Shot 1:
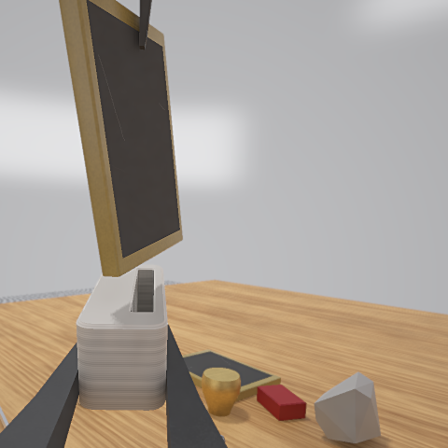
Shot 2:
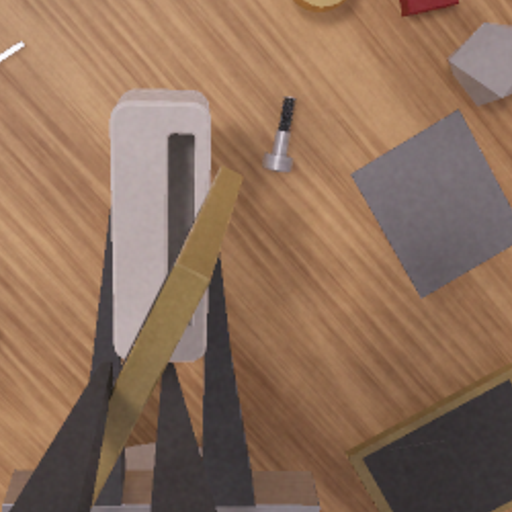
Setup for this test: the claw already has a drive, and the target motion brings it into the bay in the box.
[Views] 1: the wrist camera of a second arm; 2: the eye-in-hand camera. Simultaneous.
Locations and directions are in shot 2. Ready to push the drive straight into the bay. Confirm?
Not yet. Swing the drive's tail end 7.6 deg right, pivoting on its leading end. Roll it 24.7 deg counterclockwise, as seen from its tail end. Shift the drive 2 mm left and 4 mm to the near side. Then slide it straight in.
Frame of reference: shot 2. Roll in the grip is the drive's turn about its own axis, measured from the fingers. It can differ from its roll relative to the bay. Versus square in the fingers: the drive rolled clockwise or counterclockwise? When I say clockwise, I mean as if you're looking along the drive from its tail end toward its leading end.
Clockwise
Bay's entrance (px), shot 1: (144, 285)
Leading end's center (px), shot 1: (149, 255)
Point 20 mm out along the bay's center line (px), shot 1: (145, 234)
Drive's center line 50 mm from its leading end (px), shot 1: (131, 107)
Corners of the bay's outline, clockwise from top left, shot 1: (138, 268), (154, 268), (153, 311), (130, 311)
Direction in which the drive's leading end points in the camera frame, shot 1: [0.11, 0.95, 0.28]
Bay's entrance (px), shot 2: (180, 234)
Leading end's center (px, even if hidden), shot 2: (186, 261)
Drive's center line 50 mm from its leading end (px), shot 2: (153, 338)
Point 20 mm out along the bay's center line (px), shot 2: (179, 257)
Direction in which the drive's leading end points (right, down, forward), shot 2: [0.11, -0.33, 0.94]
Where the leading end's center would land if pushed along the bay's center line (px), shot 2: (187, 246)
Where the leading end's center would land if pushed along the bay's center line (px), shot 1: (148, 288)
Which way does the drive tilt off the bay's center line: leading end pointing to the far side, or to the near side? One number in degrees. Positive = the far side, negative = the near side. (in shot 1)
0.0
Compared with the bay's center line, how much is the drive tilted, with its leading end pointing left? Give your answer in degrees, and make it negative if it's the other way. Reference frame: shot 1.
-7.6
